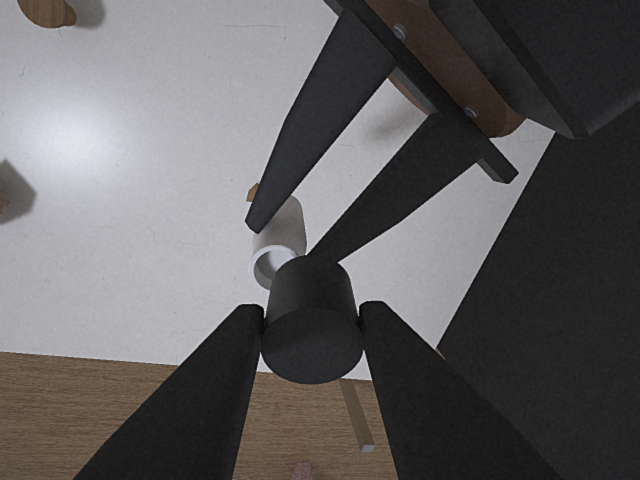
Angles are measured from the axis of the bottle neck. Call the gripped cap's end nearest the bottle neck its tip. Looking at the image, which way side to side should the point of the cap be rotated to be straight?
Left

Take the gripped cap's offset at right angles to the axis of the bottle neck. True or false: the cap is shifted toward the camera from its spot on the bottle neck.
False

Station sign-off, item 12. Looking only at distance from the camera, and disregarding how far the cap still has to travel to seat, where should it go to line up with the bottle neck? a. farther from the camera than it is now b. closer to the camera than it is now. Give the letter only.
b

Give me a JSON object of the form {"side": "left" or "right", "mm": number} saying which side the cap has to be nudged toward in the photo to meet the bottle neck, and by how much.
{"side": "left", "mm": 11.0}

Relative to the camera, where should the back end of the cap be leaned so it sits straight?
Toward the camera

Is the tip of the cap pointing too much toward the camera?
Yes

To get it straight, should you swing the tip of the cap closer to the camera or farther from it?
farther
